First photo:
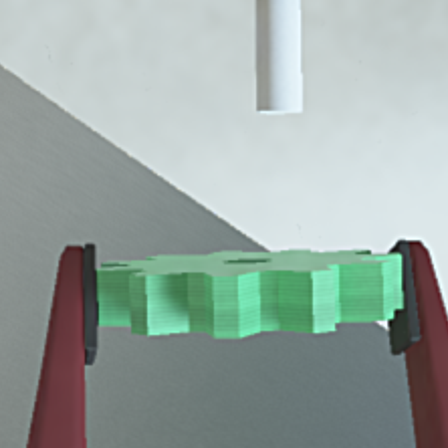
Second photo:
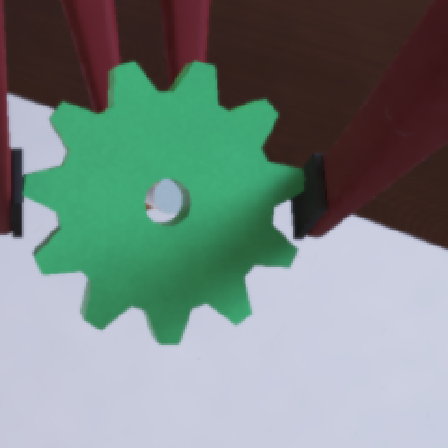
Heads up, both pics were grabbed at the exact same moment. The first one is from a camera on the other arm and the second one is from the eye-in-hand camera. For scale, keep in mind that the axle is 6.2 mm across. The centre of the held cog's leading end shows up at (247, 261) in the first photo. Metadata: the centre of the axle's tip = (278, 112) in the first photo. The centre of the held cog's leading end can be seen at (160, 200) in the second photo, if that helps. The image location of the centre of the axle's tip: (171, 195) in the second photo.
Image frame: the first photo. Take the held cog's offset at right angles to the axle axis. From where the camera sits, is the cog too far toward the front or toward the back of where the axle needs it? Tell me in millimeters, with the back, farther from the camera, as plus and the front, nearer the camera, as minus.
-1.1 mm
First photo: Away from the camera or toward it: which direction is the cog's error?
Toward the camera.
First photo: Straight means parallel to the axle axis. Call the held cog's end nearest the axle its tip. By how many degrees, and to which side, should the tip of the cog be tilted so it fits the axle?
2° to the right
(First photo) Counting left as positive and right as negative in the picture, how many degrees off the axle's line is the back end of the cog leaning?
-2°
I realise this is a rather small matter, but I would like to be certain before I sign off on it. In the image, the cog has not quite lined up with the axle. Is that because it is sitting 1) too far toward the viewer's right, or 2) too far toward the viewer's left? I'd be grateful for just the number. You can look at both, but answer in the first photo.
2
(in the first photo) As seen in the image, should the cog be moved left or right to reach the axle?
Right
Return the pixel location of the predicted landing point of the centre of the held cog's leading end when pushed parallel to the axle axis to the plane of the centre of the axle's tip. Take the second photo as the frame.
(145, 194)
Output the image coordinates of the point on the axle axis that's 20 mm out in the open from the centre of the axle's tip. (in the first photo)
(279, 259)
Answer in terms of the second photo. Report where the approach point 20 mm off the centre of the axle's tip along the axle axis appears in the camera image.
(189, 201)
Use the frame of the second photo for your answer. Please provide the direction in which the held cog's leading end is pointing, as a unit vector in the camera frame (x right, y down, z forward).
[-0.02, -0.08, 1.00]
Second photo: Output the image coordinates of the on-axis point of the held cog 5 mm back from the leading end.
(165, 201)
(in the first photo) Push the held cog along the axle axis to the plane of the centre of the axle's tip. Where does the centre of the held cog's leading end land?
(247, 111)
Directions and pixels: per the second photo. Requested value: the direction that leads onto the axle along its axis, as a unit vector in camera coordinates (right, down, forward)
[0.02, -0.07, 1.00]
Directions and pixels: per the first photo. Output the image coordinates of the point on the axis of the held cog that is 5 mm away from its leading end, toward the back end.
(248, 298)
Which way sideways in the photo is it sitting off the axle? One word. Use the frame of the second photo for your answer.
left
